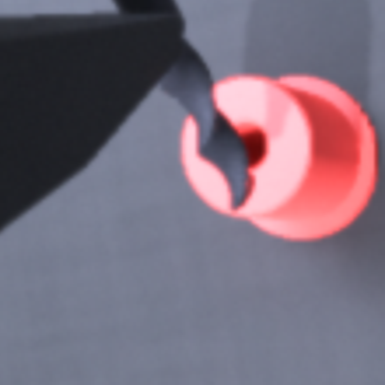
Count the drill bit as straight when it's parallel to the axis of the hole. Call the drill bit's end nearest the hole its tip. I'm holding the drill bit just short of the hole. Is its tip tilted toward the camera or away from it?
Away from the camera.
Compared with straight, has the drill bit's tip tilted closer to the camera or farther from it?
Farther from the camera.
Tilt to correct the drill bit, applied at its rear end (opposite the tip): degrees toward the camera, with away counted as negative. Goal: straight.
-5°
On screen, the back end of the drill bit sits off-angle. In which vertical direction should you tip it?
Down
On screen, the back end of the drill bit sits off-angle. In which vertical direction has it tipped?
Up
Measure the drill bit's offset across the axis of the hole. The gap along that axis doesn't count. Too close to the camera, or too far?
Too close.
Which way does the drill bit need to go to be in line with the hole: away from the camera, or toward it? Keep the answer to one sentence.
It needs to go away from the camera.
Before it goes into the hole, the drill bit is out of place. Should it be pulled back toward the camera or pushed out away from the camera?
Pushed out
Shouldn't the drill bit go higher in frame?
Yes
